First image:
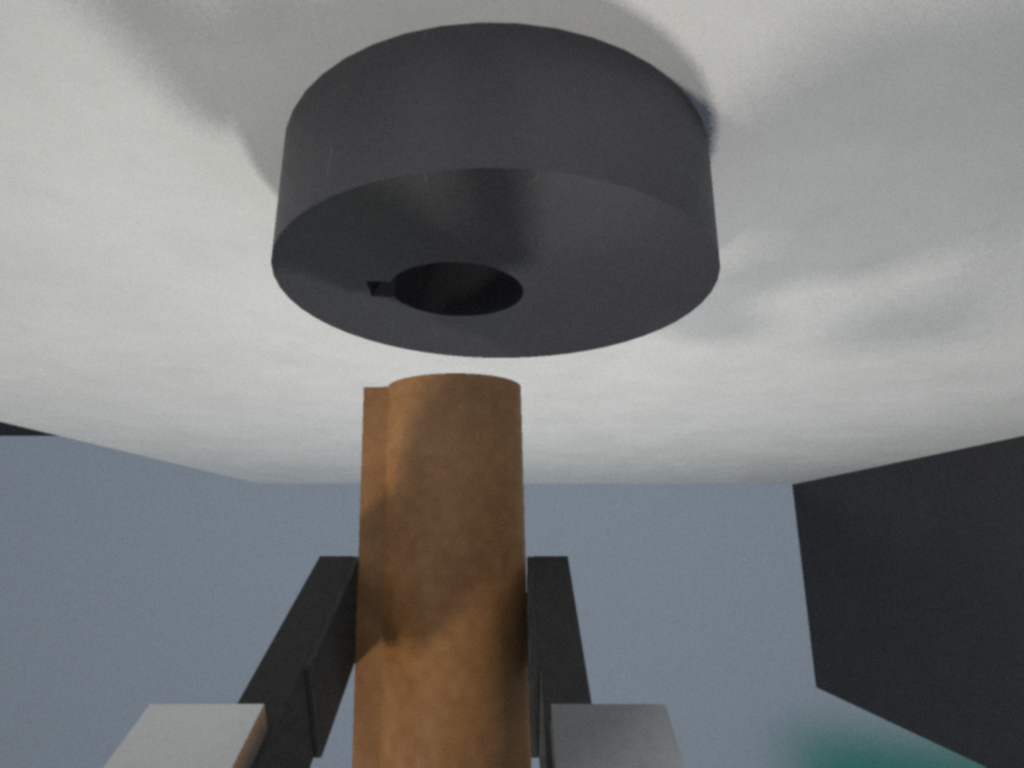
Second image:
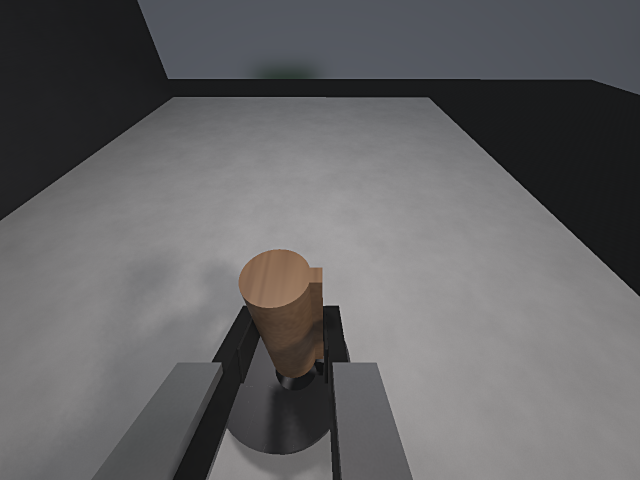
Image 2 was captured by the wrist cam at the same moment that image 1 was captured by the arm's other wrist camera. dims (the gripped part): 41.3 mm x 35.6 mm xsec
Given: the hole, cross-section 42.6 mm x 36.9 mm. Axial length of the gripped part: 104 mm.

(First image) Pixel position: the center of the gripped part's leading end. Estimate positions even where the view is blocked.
(455, 388)
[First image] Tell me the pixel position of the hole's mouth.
(457, 292)
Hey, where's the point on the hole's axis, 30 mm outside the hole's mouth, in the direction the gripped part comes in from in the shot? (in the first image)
(454, 397)
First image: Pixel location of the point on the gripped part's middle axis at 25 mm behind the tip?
(455, 482)
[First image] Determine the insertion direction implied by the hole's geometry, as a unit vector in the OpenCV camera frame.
[0.00, -0.97, 0.26]
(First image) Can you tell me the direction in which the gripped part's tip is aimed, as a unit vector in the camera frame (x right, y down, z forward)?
[-0.02, -0.98, 0.22]
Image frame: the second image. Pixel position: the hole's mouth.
(296, 366)
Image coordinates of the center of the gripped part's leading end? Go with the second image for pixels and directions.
(294, 353)
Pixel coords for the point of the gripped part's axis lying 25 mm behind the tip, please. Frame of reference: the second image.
(291, 340)
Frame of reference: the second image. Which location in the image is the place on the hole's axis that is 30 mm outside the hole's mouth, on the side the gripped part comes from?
(293, 355)
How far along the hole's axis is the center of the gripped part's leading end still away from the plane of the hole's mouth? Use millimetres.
27.1 mm
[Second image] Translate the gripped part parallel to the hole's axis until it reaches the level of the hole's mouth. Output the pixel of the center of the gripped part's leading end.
(296, 363)
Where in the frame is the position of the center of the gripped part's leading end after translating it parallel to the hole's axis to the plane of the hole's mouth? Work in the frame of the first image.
(457, 295)
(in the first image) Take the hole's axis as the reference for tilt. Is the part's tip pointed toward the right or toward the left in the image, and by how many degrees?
Toward the left, 2°
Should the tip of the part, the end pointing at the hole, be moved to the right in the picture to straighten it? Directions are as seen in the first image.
Yes
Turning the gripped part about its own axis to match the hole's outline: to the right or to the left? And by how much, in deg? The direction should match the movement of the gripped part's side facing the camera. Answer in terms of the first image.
5° right
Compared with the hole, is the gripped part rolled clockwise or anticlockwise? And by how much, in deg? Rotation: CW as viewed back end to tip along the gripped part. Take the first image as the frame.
5° anticlockwise
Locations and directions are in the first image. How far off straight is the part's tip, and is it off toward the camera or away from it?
2°, toward the camera
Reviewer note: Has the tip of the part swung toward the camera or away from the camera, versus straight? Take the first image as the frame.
The tip has swung 2° toward the camera.
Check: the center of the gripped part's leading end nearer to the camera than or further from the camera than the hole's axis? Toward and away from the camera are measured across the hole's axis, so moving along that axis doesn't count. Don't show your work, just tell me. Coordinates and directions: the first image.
Further
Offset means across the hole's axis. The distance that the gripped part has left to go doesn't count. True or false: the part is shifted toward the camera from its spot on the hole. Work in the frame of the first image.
False
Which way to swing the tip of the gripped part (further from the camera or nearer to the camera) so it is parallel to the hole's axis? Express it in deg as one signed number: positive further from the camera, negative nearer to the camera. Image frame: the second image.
2
